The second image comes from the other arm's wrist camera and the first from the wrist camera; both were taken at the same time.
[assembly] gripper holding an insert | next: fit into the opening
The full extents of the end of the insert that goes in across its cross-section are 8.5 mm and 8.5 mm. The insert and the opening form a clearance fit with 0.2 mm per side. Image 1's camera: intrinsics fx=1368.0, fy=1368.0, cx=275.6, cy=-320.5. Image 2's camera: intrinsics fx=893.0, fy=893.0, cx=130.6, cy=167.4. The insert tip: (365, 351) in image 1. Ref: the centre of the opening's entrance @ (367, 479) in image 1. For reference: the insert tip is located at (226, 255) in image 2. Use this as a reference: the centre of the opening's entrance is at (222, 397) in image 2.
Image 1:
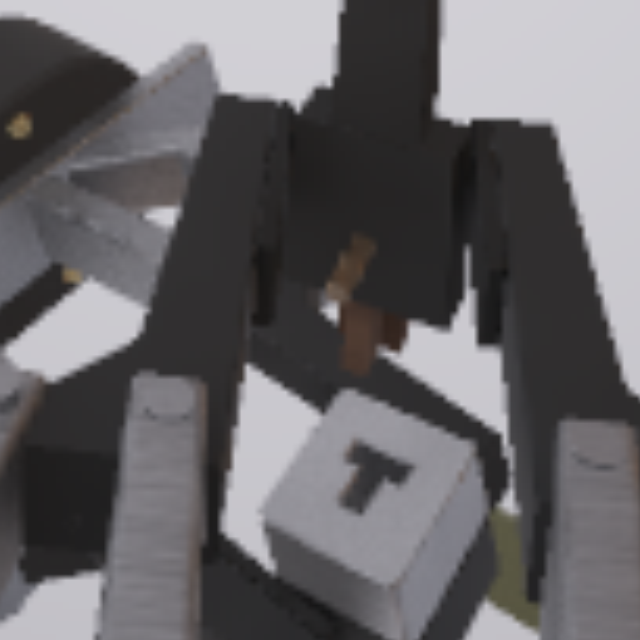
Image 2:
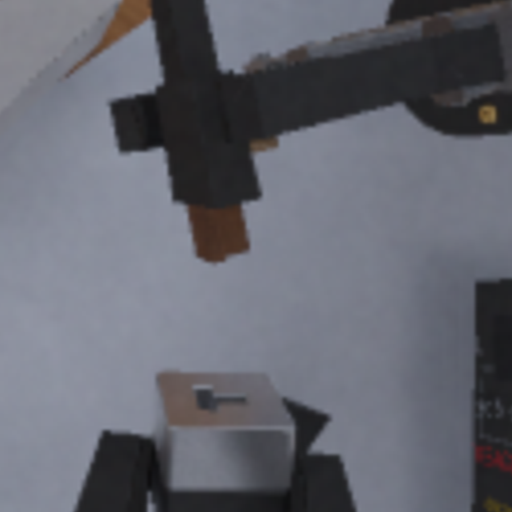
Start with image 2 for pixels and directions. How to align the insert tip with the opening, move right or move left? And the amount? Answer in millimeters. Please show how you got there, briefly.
Tip at (226, 255), opening at (222, 397)
Gap along the axis ≈ 25.4 mm
Pushed straight in, it lands at (216, 385)
Its miss has a component of 6.2 px left
Scale that way ≈ 5.47 px/mm
Offset = 6.2 / 5.47 = 1.1 mm
Answer: 1.1 mm right

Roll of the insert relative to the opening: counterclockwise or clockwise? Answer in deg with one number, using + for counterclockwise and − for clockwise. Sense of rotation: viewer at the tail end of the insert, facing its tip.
13

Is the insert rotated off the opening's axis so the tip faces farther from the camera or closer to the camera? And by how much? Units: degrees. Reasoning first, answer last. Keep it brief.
If it were straight, the insert would be seen about 73° from end-on
It's seen about 78° from end-on
Its tail end leans 78 - 73 = 5° farther from the camera, so its tip points closer to the camera
Answer: 5 degrees closer

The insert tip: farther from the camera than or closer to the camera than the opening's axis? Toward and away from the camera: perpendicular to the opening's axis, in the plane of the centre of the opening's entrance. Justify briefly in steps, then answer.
Image 2: tip at (226, 255), opening at (222, 397)
Image 1: tip at (365, 351), opening at (367, 479)
Let g be the gap along the axis, d the offset away from image 2's camera, and s the offset to the right in image 2
s ≈ -1.1 mm
In image 2 it looks 24.9 mm out along the axis: 0.9 g + 0.44 d = 24.9
In image 1 it looks 13.3 mm out along the axis: 0.63 g - 0.65 d - 0.43 s = 13.3
Solving: g = 25.3 mm, d = 4.8 mm
Answer: farther

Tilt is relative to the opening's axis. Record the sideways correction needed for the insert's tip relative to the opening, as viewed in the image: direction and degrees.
Left, 15°

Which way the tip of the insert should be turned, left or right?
It should be turned to the left.

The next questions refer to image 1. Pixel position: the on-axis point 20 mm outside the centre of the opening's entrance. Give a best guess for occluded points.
(339, 369)

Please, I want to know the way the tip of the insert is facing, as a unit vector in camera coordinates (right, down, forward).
[-0.05, 0.97, 0.25]

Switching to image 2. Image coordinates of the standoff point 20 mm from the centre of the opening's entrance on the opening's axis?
(229, 293)

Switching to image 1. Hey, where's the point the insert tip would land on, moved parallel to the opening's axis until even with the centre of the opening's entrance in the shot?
(399, 493)

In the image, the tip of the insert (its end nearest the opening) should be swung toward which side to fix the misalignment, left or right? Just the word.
right

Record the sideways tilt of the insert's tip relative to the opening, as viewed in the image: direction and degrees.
Left, 15°
